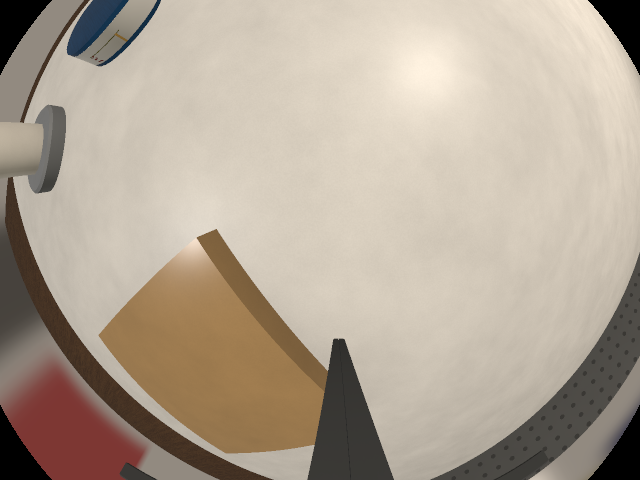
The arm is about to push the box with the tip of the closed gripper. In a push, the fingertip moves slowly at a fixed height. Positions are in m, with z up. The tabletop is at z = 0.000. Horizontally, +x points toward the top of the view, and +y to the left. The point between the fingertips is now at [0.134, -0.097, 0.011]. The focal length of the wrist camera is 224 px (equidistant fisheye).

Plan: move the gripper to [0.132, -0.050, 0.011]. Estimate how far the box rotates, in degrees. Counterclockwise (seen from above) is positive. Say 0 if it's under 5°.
9
